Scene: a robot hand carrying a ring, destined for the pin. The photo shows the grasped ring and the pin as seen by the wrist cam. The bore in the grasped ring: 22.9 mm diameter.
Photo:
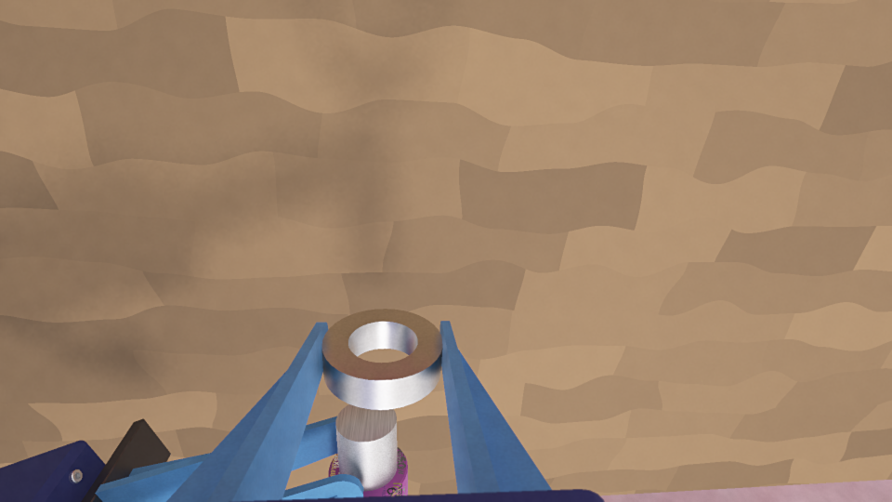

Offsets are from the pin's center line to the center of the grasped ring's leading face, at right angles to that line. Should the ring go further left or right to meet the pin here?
left

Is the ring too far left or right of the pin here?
right

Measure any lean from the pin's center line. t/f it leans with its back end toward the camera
true

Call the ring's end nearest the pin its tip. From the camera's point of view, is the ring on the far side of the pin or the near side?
The far side
